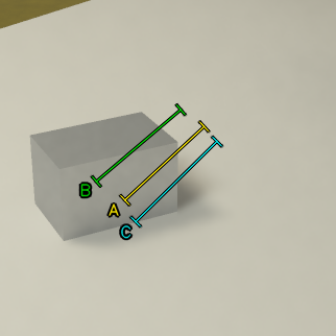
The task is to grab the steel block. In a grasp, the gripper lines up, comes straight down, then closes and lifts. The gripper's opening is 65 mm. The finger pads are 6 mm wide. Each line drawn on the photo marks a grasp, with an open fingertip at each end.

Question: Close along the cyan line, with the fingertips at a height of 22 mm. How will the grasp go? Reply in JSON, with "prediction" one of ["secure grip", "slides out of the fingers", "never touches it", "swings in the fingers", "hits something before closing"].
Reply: {"prediction": "never touches it"}
